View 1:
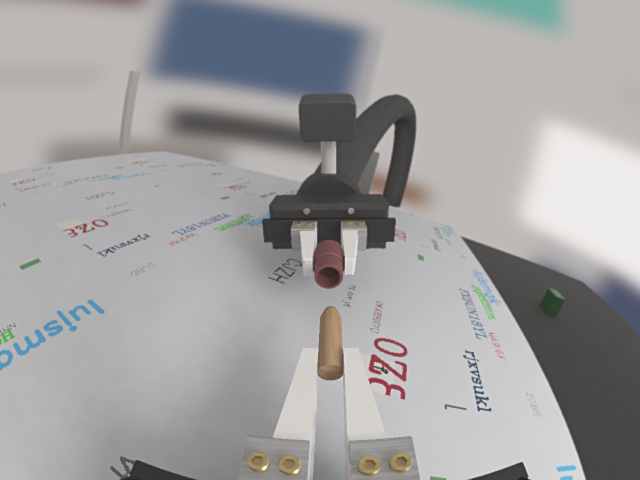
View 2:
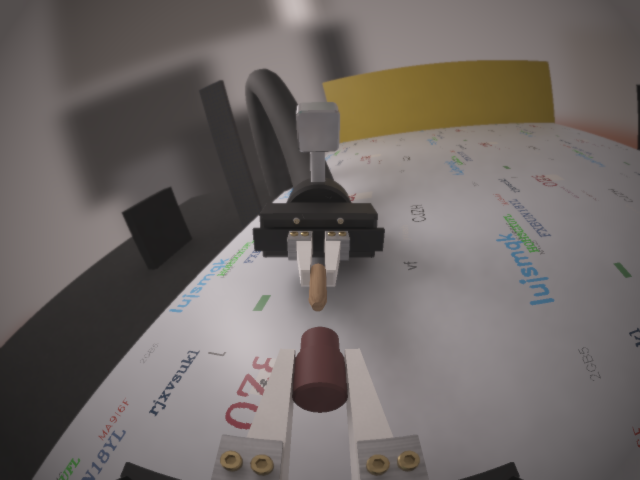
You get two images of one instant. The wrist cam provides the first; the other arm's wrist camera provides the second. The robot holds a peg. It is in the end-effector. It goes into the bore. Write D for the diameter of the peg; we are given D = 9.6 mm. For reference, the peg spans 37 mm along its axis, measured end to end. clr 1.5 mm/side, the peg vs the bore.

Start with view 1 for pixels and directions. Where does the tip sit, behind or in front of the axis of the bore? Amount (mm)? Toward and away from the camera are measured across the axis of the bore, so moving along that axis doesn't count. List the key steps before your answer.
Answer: View 1: tip at [330, 310], bore at [328, 277]
View 2: tip at [317, 306], bore at [320, 339]
Let g be the gap along the axis, d the offset away from view 1's camera, and s the offset to the right in view 1
s ≈ 1.1 mm
In view 1 it looks 15.8 mm out along the axis: 0.52 g + 0.86 d - 0.01 s = 15.8
In view 2 it looks 16.6 mm out along the axis: 0.69 g - 0.72 d - 0.01 s = 16.6
Solving: g = 26.5 mm, d = 2.3 mm
So: behind, 2.3 mm
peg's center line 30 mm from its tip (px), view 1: [330, 358]
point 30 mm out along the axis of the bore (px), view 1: [328, 311]
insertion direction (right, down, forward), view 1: [0.03, -0.40, 0.92]
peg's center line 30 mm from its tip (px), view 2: [318, 276]
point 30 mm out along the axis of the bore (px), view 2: [320, 298]
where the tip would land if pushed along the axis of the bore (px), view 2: [317, 344]
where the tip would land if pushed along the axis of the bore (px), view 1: [330, 281]
